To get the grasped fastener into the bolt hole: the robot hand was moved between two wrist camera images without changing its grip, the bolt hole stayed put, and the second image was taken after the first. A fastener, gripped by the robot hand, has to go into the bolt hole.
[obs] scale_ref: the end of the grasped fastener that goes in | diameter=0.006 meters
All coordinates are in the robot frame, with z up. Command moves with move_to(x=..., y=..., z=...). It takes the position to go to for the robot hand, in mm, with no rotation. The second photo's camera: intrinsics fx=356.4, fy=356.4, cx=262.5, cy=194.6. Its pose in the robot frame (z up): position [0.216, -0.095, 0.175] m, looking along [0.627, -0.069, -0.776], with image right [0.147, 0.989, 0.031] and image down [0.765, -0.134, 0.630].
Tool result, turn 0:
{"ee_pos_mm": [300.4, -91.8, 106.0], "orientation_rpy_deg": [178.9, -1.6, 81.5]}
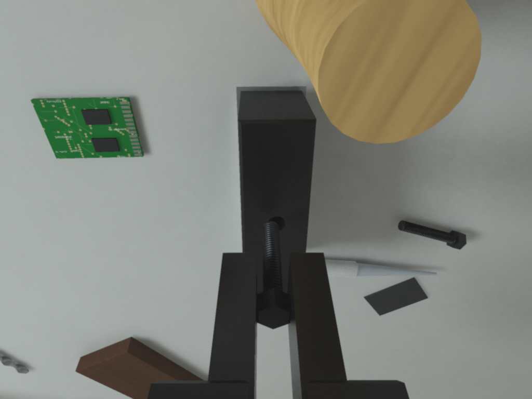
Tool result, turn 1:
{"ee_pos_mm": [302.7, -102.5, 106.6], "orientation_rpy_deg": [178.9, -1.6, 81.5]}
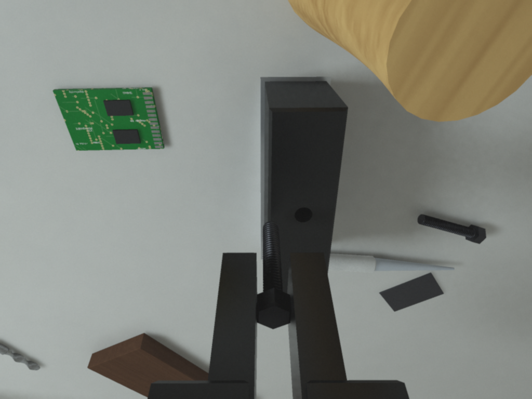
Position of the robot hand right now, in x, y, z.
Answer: [302.7, -102.5, 106.6]
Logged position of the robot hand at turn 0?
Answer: [300.4, -91.8, 106.0]
